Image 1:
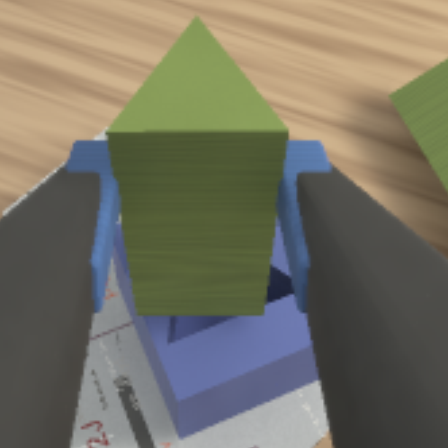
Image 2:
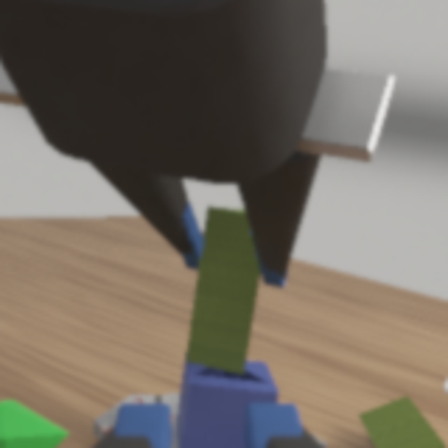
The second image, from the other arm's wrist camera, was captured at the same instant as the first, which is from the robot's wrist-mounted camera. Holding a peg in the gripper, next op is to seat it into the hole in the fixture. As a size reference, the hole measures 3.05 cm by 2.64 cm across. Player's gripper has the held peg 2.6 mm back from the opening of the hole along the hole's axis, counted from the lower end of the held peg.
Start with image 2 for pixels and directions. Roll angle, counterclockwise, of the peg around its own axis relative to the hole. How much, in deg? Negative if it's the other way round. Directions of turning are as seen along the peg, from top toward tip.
-23
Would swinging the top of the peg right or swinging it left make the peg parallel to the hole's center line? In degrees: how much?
0°
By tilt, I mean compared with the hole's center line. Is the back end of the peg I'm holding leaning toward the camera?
No.
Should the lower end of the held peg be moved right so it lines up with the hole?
Yes
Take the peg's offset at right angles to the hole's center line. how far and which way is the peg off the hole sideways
5 mm left
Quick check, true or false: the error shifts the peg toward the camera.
True
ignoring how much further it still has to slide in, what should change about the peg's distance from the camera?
make it farther
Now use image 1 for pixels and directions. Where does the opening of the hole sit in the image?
(220, 278)
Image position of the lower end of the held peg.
(199, 282)
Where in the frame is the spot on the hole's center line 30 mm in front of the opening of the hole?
(225, 210)
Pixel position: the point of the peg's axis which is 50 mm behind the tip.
(197, 135)
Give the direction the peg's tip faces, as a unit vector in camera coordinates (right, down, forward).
[0.01, 0.56, 0.83]
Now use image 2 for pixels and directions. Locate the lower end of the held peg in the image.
(219, 364)
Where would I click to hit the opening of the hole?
(230, 372)
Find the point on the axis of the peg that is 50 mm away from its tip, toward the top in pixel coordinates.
(238, 239)
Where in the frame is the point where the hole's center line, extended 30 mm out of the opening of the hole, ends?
(241, 299)
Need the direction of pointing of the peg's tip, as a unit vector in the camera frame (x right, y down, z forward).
[-0.14, 0.94, 0.30]
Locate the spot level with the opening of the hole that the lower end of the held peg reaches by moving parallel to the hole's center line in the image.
(218, 371)
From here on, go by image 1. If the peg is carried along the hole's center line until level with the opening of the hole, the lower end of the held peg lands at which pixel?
(199, 287)
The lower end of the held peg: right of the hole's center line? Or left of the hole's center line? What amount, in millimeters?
Left, 4 mm
